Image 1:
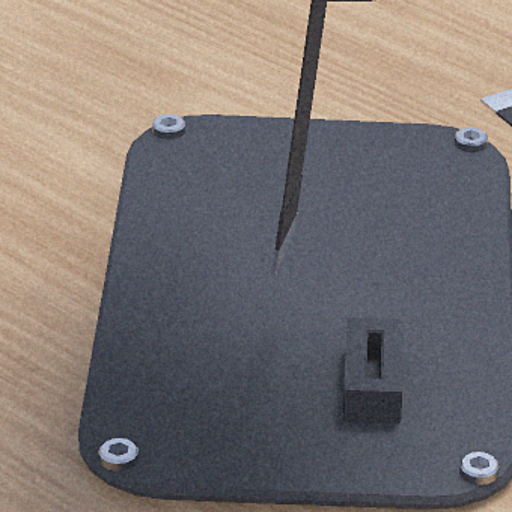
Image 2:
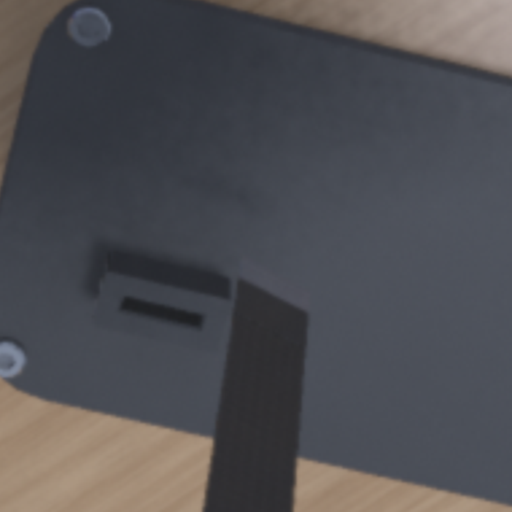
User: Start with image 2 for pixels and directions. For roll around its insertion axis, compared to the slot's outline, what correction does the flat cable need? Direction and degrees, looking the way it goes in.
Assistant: Counterclockwise 13°
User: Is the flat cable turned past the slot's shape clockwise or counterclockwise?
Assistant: clockwise
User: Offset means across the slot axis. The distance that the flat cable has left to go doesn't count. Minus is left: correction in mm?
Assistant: -13 mm
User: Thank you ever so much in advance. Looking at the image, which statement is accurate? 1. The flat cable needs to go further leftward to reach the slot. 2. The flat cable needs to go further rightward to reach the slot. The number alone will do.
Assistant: 1
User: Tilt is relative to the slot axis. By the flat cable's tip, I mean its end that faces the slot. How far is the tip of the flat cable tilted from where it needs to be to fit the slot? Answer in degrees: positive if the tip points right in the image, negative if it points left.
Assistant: +6°
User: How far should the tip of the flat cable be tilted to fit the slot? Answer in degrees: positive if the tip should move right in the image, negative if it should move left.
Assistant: -6°
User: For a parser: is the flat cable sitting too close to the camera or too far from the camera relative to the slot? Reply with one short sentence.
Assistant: It is too close to the camera.
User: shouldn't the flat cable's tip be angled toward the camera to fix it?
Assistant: no
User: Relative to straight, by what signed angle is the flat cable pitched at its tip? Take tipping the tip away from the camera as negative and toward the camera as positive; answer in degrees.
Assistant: +4°
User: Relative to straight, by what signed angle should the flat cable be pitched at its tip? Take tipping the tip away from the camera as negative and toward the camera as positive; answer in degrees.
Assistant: -4°
